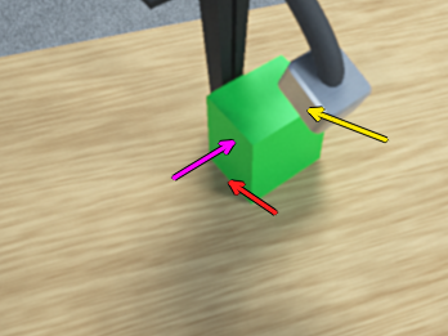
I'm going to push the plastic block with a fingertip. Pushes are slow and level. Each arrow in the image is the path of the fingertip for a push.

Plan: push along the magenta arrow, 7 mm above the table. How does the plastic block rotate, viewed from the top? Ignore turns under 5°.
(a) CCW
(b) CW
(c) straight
b

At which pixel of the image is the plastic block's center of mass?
(266, 128)

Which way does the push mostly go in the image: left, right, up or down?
right

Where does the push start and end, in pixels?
From (174, 177) to (232, 142)
